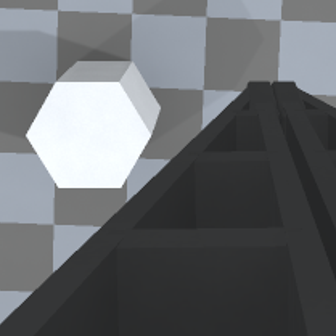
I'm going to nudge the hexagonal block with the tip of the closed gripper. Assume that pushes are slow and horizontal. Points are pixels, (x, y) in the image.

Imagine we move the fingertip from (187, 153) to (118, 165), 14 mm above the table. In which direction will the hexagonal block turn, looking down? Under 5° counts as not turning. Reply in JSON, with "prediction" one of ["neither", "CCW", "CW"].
{"prediction": "CW"}
